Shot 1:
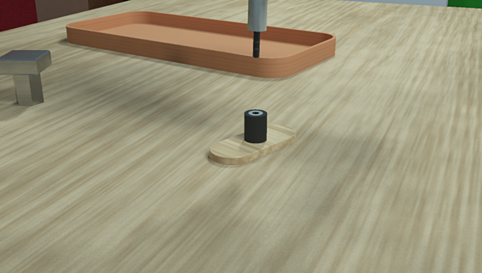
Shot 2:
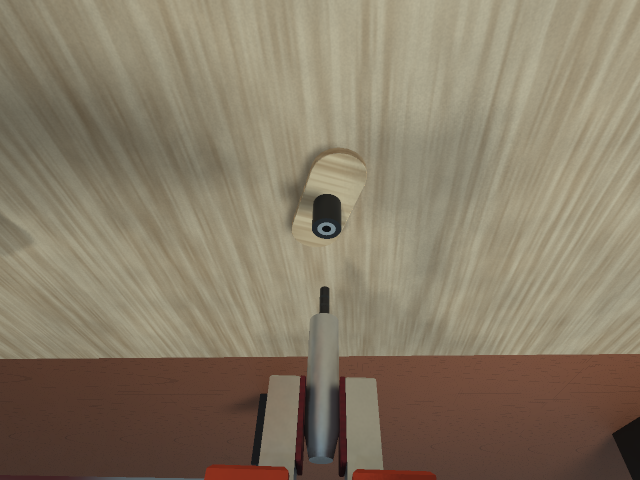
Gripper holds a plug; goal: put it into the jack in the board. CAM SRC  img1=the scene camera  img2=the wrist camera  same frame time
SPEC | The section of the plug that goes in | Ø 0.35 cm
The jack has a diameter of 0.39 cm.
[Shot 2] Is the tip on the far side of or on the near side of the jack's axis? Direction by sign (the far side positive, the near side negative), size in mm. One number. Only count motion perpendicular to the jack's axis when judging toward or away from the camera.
-0.1
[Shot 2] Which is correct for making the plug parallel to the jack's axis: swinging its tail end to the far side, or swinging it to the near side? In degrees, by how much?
Far side, 3°
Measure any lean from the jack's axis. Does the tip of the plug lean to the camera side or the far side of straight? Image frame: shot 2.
It leans to the far side, by 3°.
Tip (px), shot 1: (256, 57)
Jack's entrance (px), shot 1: (255, 113)
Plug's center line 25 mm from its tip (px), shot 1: (257, 7)
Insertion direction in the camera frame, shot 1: [0.00, 0.93, 0.37]
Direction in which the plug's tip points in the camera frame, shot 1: [-0.03, 0.95, 0.32]
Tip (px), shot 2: (324, 288)
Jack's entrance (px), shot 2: (326, 228)
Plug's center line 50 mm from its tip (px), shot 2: (321, 436)
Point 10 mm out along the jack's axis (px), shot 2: (326, 246)
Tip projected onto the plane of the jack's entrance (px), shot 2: (326, 228)
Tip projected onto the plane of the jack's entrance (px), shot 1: (255, 113)
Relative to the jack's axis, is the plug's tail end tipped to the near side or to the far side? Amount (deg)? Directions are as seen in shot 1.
Far side, 3°
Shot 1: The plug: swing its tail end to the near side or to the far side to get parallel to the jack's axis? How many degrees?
Near side, 3°
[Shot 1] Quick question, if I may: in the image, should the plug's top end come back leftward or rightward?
It should come back 2° leftward.
